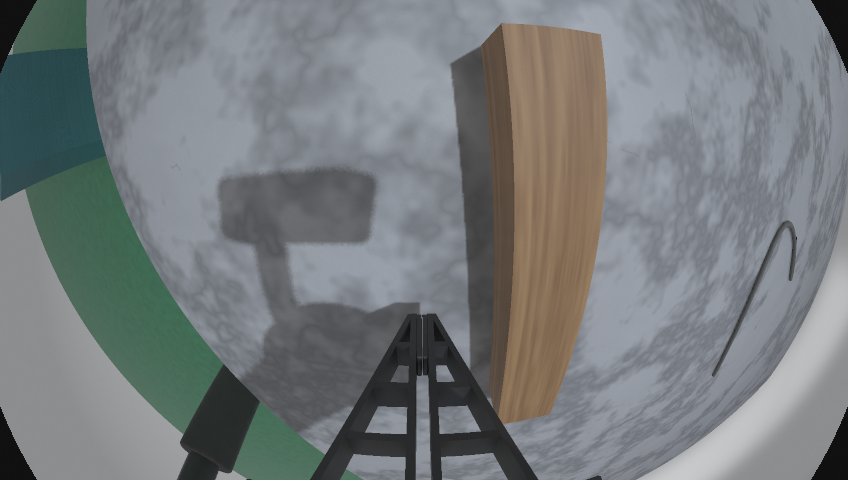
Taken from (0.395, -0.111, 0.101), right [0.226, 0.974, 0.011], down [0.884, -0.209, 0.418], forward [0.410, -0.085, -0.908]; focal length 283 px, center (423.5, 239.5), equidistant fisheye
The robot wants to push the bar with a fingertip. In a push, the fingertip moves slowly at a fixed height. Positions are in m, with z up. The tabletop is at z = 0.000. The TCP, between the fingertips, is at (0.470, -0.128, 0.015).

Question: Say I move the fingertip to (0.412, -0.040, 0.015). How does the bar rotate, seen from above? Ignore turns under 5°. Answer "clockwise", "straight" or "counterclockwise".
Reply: clockwise

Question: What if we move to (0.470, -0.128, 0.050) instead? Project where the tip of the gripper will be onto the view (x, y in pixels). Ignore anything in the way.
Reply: (422, 396)

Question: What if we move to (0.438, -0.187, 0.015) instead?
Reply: (264, 283)

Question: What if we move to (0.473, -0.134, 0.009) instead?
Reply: (410, 321)

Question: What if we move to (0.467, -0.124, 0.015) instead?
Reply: (432, 316)
